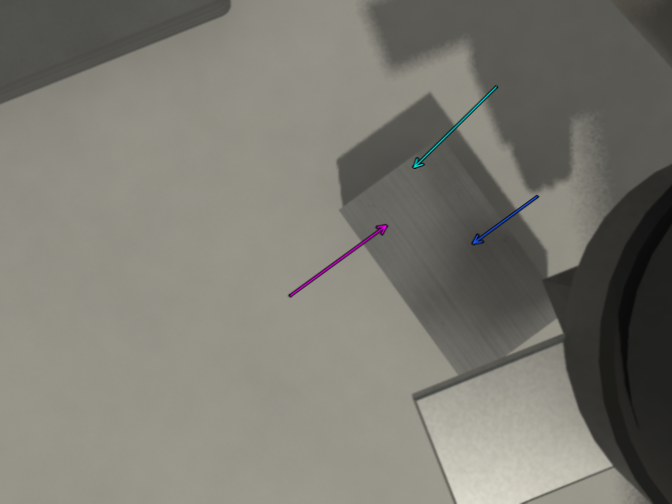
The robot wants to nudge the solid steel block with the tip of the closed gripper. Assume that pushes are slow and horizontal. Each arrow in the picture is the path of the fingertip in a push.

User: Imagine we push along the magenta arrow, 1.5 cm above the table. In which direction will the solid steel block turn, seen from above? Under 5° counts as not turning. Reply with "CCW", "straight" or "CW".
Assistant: CW

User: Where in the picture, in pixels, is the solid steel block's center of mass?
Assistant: [449, 259]

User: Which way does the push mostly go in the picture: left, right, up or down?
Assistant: right

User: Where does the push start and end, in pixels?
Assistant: From [290, 295] to [386, 225]
